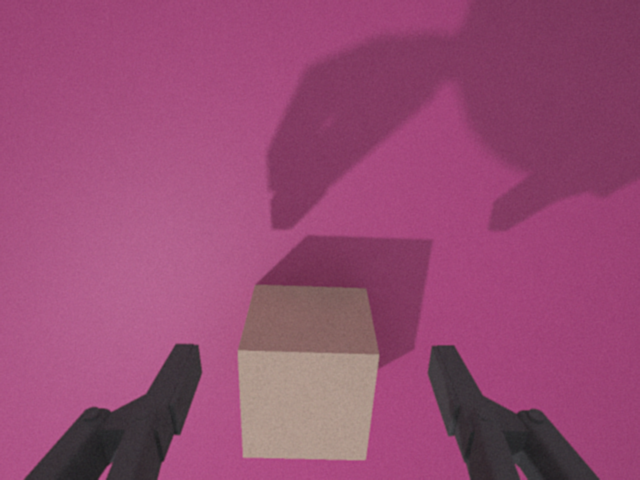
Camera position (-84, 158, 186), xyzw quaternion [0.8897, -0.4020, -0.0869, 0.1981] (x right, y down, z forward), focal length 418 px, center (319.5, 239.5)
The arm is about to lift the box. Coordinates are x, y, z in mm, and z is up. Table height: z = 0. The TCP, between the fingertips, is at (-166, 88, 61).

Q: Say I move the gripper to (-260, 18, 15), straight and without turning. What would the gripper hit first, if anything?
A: Nothing
